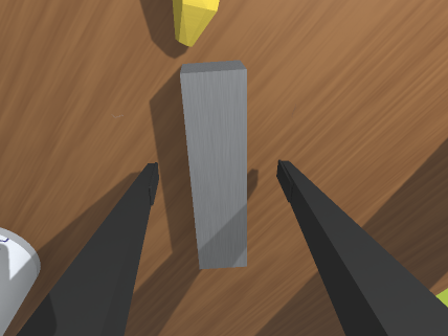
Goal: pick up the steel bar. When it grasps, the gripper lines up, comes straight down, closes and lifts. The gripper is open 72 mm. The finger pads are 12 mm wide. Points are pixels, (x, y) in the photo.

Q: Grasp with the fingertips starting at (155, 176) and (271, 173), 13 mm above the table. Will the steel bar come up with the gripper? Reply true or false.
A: true
